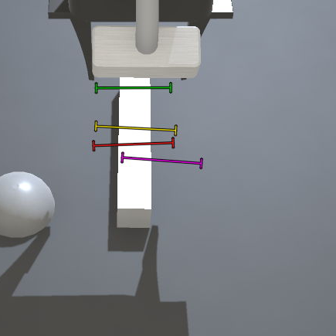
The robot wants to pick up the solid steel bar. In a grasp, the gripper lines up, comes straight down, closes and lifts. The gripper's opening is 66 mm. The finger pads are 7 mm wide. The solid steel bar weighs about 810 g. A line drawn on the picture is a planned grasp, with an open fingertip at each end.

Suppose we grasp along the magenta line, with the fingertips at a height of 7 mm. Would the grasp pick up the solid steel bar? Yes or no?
No
